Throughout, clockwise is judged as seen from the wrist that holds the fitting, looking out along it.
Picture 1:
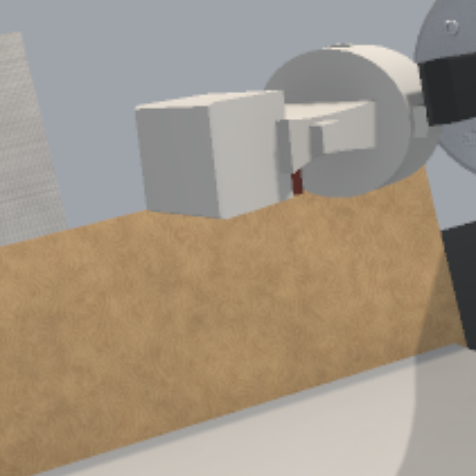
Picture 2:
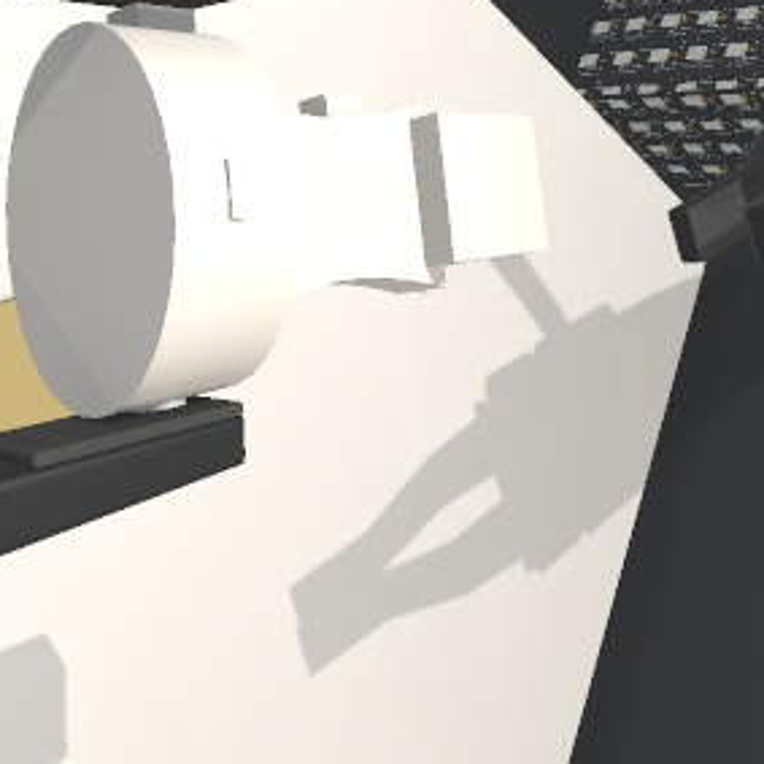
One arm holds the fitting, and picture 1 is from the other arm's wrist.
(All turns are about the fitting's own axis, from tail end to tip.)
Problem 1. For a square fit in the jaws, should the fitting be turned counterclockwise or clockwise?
Clockwise
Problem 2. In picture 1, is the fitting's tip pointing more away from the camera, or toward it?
Toward
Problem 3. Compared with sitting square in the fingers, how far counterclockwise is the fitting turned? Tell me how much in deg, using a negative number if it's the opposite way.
7
